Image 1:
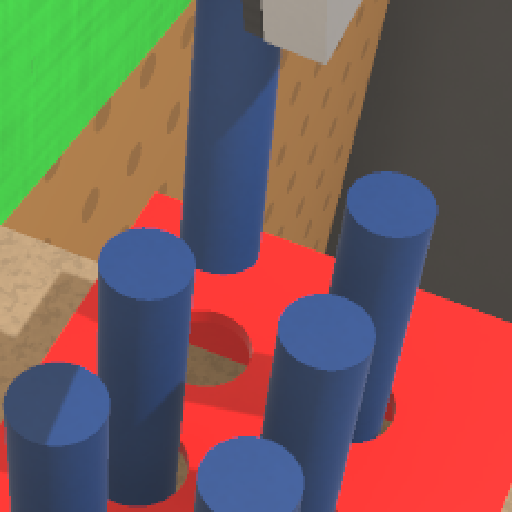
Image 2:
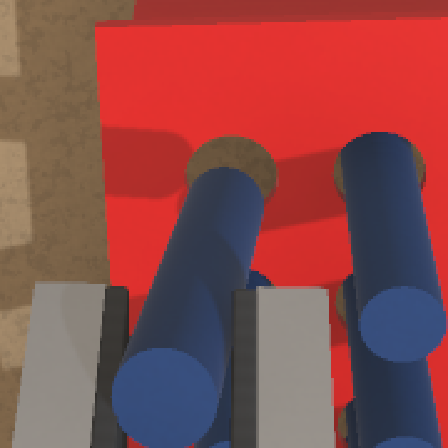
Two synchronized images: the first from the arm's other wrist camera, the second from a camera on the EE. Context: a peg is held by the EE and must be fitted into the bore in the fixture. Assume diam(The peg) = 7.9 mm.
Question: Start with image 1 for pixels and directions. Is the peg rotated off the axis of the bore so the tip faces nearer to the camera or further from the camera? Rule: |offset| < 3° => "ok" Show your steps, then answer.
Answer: If it were straight, the peg would be seen about 42° from end-on
It's seen about 54° from end-on
Its rear end leans 54 - 42 = 12° further from the camera, so its tip points nearer to the camera
Answer: Nearer
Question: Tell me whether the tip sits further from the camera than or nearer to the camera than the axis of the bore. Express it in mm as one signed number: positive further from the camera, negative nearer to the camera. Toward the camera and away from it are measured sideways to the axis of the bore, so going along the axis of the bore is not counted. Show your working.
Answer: Image 1: tip at [219, 250], bore at [203, 347]
Image 2: tip at [225, 205], bore at [231, 177]
Let g be the gap along the axis, d the offset away from image 1's camera, and s the offset to the right in image 1
s ≈ 0.6 mm
In image 1 it looks 9.6 mm out along the axis: 0.63 g + 0.78 d = 9.6
In image 2 it looks 2.7 mm out along the axis: 0.47 g - 0.82 d - 0.33 s = 2.7
Solving: g = 11.5 mm, d = 3.0 mm
Answer: +3.0
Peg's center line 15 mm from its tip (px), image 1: [231, 117]
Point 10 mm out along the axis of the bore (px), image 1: [210, 283]
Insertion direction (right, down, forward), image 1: [-0.11, 0.62, 0.77]
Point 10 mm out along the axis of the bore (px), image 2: [230, 224]
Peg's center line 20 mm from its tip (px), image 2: [202, 275]
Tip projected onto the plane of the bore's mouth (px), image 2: [226, 151]
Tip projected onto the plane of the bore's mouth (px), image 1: [211, 325]
